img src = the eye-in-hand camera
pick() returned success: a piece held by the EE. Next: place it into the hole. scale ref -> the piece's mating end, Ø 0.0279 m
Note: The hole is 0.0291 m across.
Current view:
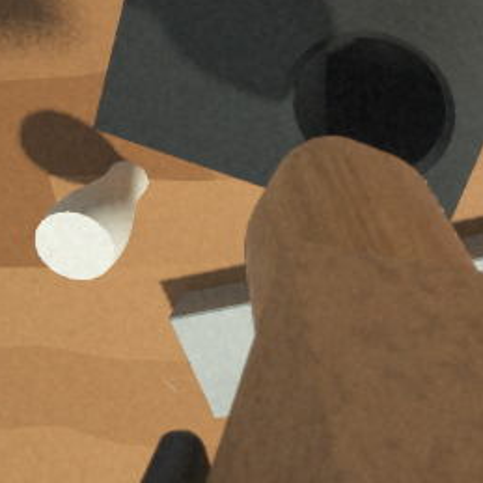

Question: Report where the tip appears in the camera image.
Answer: (326, 185)
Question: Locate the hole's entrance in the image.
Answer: (367, 113)
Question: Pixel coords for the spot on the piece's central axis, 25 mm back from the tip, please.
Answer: (355, 270)
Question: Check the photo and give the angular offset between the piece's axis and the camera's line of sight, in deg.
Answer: 28
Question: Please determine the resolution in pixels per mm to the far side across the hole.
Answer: 4.8
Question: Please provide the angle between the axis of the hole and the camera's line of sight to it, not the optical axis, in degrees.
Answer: 28
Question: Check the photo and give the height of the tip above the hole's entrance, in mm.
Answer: 26
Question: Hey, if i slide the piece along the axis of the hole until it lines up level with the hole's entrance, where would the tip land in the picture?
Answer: (353, 112)
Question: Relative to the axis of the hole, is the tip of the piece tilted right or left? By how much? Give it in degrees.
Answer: 18 degrees left
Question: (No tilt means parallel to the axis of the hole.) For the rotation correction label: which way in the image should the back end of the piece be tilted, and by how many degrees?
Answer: Left, 18°
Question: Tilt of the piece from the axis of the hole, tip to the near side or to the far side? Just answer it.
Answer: Far side
